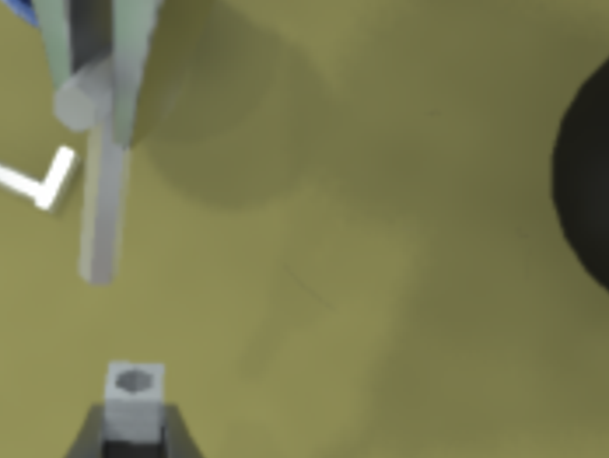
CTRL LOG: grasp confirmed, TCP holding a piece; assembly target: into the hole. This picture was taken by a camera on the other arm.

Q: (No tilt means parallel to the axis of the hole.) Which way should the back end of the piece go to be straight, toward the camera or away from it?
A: Away from the camera, by 11°.
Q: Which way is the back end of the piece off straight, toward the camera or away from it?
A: Toward the camera, by 11°.
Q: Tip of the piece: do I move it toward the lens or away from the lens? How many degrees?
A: Toward the lens, 11°
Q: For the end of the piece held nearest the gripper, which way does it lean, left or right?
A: right
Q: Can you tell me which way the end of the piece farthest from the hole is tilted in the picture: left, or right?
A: Right
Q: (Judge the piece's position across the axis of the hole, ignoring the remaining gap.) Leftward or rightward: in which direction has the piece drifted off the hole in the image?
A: Leftward
